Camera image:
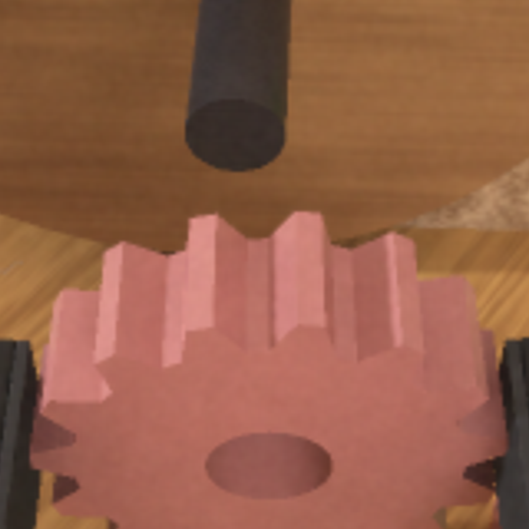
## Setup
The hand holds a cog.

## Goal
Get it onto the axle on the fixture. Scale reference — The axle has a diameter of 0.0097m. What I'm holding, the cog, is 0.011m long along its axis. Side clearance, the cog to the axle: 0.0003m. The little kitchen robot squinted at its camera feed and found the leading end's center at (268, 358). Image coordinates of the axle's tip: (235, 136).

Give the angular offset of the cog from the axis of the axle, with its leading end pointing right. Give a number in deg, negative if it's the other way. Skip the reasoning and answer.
-2

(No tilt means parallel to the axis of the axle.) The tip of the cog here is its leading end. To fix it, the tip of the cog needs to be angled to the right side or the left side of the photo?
It needs to be angled to the right side.

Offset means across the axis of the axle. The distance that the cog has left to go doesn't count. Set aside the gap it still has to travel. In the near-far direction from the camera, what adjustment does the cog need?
Move it nearer the camera.

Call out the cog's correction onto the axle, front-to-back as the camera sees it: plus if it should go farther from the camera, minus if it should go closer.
-3.9 mm

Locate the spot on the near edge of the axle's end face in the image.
(236, 99)

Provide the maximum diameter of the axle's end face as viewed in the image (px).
101

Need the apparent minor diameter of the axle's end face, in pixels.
72

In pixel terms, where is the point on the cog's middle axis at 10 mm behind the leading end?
(269, 459)

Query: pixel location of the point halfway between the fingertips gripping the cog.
(267, 382)

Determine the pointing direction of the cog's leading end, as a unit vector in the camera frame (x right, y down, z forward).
[0.00, -0.74, 0.67]

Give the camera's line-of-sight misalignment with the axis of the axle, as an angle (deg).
44

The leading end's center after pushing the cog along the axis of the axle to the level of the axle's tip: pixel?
(278, 168)

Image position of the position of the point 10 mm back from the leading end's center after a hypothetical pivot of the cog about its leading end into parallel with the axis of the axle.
(264, 457)
